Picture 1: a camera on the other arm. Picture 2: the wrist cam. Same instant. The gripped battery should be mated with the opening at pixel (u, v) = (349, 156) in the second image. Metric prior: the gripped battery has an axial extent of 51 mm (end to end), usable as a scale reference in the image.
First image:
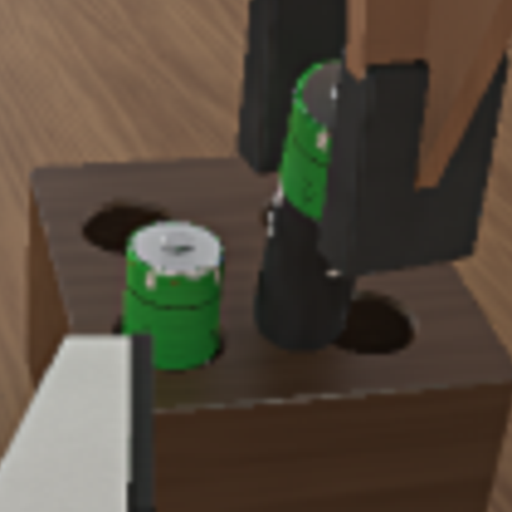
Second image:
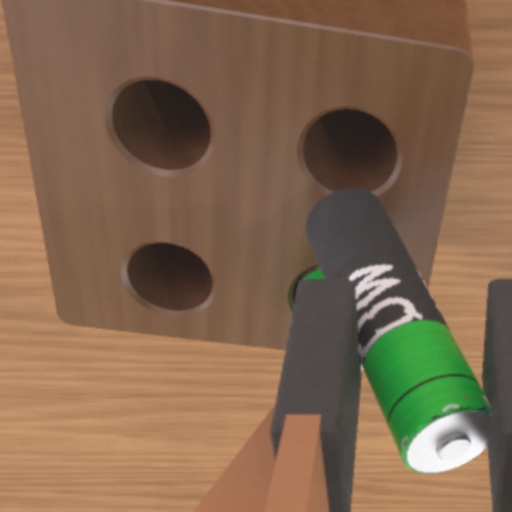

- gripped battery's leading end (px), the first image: [298, 314]
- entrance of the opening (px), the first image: [364, 321]
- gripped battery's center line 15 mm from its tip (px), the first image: [312, 257]
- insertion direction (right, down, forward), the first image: [-0.05, 0.82, 0.56]
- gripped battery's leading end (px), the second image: [344, 221]
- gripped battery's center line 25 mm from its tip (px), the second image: [391, 318]
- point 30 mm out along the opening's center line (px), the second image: [335, 259]
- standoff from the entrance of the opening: 2.5 mm
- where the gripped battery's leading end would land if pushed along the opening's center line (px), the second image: [345, 213]
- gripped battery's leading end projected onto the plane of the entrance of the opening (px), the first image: [296, 328]
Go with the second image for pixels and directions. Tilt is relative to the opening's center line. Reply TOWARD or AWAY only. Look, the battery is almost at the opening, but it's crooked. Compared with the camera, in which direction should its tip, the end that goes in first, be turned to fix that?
AWAY
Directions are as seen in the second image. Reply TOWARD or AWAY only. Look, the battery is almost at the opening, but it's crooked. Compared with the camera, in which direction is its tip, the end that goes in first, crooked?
TOWARD
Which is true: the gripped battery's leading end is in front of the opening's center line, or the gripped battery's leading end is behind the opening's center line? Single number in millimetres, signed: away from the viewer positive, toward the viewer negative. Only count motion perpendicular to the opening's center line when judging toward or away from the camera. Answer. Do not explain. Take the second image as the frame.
11.2
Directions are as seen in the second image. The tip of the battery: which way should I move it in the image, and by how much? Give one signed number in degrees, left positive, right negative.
-21°
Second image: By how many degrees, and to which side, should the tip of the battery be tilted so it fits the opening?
21° to the right
